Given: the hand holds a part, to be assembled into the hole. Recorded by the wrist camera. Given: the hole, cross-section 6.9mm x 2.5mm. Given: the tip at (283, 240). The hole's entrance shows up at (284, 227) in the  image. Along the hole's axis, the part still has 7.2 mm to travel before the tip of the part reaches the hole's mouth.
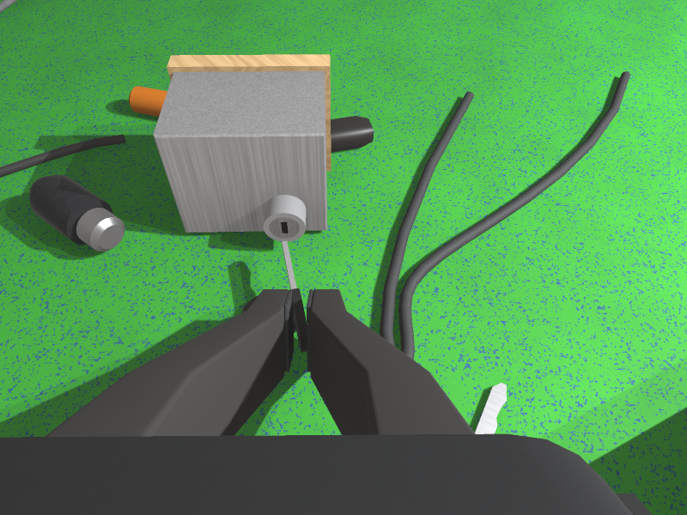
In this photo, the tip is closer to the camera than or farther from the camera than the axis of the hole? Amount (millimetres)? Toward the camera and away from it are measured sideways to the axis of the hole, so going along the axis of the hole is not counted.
0 mm

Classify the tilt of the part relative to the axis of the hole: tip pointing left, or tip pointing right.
Left

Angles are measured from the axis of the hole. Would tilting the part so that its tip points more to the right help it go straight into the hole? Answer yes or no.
yes

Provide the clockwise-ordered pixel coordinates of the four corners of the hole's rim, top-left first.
(280, 222), (287, 221), (288, 233), (282, 233)

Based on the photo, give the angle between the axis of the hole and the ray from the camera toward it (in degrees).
47

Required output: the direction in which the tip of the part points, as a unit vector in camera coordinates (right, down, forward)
[-0.22, -0.78, 0.59]

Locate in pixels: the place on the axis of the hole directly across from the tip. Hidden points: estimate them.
(283, 240)

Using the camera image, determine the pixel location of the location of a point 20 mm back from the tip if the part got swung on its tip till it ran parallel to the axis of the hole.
(281, 280)

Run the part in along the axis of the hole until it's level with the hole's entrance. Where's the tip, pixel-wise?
(284, 227)
